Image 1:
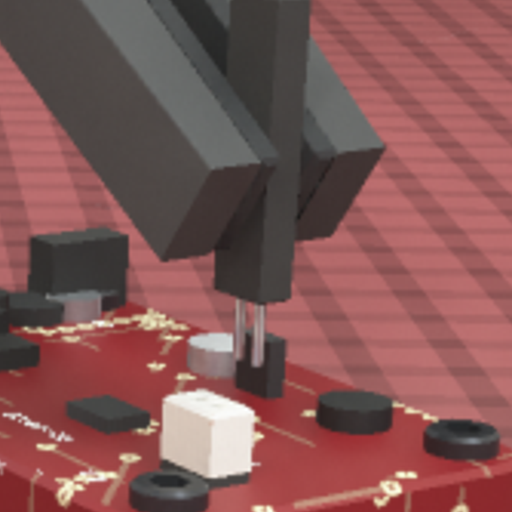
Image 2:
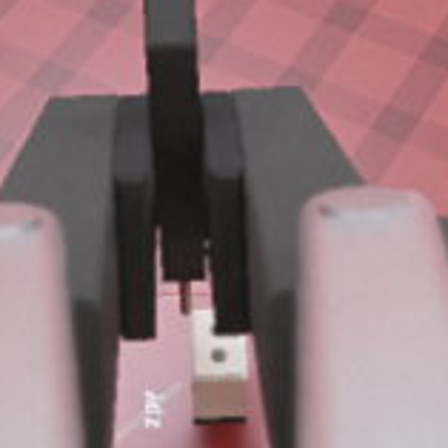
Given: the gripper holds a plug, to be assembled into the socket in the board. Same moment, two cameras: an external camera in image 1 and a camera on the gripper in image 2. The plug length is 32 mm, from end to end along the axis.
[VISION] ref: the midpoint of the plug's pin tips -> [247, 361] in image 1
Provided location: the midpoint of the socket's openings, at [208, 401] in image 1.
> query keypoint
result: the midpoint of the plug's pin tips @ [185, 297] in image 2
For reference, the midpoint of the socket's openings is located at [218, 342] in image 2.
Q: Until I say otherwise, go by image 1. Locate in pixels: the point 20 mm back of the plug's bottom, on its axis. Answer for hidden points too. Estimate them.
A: [262, 130]

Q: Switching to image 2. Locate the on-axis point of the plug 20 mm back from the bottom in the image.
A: [176, 130]

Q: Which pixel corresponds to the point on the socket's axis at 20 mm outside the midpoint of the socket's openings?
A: [214, 182]

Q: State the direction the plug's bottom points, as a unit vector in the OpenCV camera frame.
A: [0.02, 0.66, 0.75]

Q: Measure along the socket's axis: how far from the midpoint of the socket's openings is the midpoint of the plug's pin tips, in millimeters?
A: 4 mm

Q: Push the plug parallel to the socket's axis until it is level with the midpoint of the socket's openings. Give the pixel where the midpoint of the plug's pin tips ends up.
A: [187, 324]

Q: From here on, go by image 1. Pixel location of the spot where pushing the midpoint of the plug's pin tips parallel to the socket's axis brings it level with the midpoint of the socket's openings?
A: [244, 402]

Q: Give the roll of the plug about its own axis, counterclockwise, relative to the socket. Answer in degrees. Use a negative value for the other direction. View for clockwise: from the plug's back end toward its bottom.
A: +2

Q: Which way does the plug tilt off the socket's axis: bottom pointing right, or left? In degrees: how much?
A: 0°
